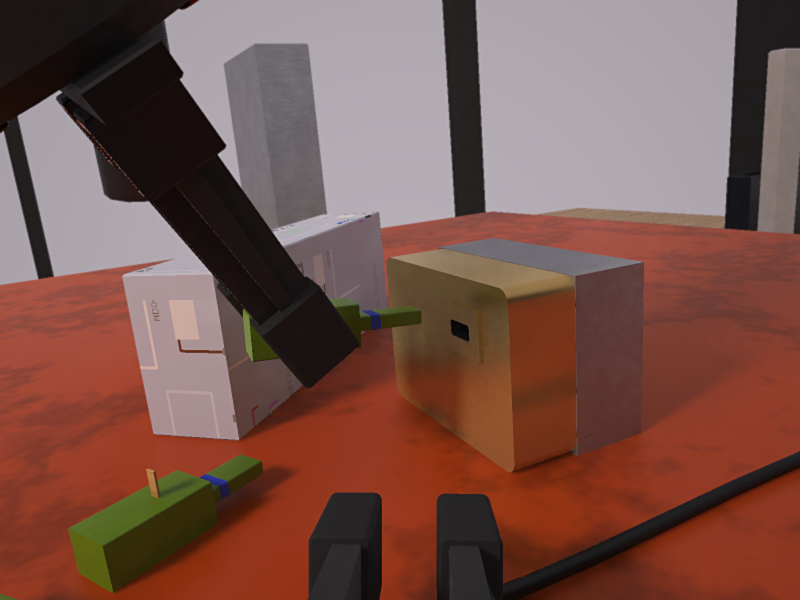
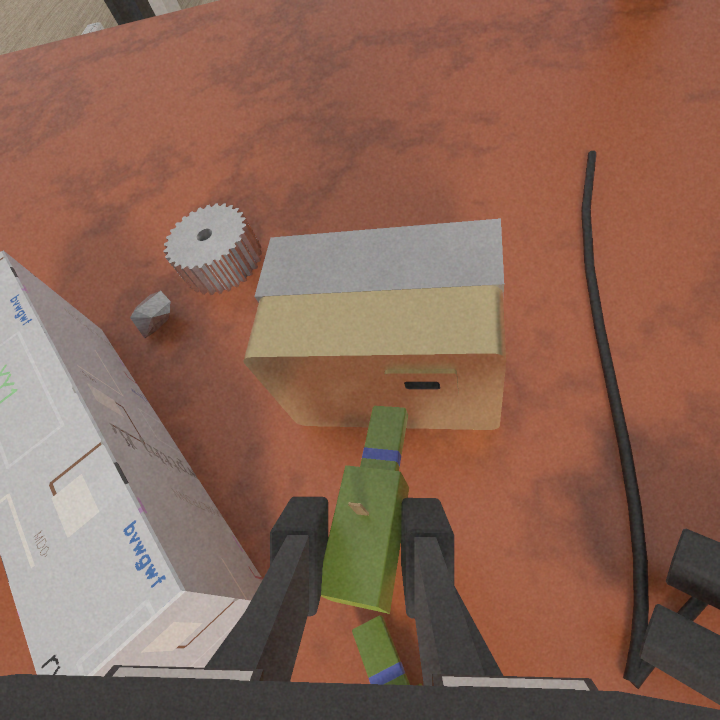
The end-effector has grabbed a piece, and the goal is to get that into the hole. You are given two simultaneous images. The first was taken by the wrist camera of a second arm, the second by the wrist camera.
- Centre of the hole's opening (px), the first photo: (459, 330)
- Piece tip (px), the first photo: (415, 314)
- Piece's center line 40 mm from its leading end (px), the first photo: (276, 331)
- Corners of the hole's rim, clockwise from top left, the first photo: (450, 319), (468, 326), (469, 341), (451, 334)
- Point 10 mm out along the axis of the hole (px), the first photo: (429, 337)
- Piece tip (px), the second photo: (390, 409)
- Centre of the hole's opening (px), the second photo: (422, 385)
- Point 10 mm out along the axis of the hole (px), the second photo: (420, 417)
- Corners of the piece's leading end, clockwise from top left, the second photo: (373, 405), (405, 407), (408, 414), (376, 412)
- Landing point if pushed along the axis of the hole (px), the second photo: (393, 377)
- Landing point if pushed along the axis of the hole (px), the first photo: (445, 308)
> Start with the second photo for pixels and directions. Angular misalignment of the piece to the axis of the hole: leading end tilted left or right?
Right
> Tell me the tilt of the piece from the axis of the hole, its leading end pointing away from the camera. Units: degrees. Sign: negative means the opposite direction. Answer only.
3
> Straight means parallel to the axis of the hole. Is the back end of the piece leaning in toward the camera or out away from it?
toward
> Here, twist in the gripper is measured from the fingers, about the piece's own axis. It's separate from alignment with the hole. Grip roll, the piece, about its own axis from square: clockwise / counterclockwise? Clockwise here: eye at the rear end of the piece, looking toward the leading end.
Counterclockwise
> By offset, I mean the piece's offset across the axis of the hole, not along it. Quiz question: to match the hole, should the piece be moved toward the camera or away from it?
Away from it
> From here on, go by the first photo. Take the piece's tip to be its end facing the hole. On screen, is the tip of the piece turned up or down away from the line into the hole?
down
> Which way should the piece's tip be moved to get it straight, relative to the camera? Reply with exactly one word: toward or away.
away
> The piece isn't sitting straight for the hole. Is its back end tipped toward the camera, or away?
Away
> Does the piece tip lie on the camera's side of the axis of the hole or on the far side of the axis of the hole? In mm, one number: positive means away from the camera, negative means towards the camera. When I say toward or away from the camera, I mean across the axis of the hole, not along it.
5.6
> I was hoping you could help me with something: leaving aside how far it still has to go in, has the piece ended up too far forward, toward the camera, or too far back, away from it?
back
